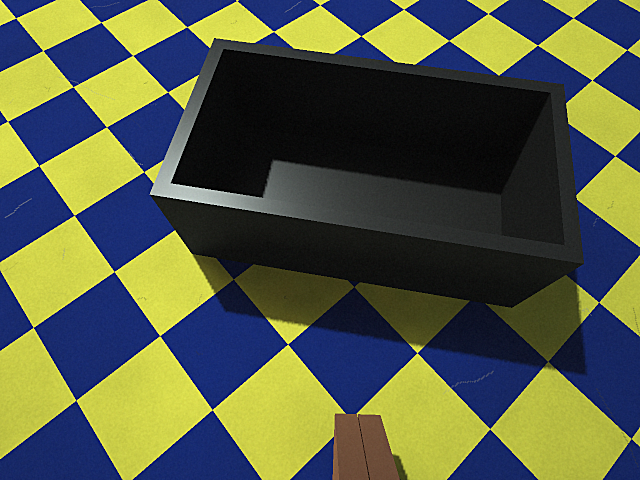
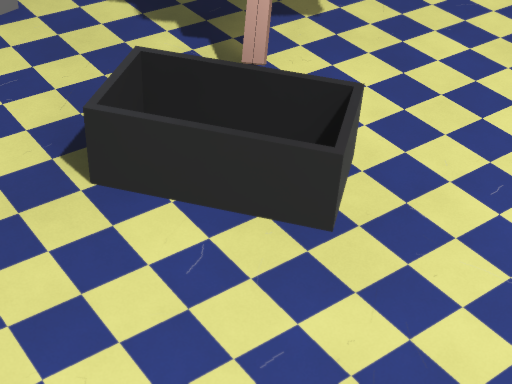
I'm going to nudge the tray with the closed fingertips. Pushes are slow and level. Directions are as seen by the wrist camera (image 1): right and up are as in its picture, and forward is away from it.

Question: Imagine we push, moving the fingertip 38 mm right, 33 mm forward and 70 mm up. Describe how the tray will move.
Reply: It slides, and turns counterclockwise by about 40° (seen from above).

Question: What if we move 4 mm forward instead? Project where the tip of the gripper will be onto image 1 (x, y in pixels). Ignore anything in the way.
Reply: (354, 447)

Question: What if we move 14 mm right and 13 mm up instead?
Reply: (411, 404)
